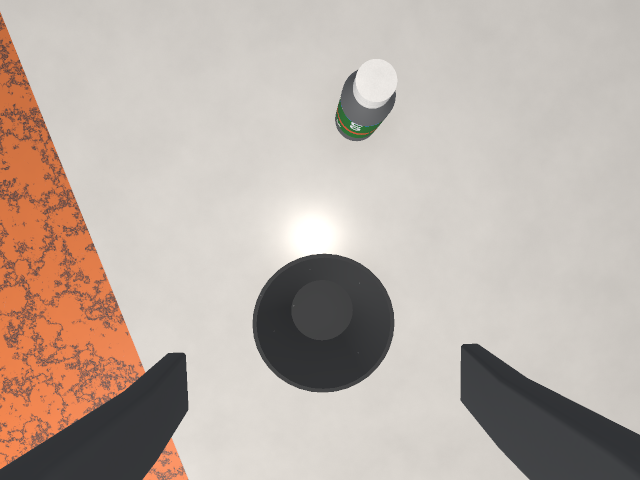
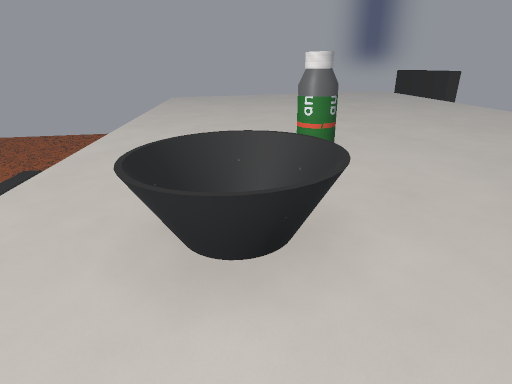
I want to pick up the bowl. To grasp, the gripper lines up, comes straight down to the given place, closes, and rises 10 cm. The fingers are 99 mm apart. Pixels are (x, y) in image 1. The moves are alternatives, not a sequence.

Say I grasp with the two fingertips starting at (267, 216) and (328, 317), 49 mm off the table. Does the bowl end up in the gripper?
No.

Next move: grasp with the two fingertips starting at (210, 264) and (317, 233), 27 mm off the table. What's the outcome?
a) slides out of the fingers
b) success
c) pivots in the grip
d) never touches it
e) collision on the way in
d
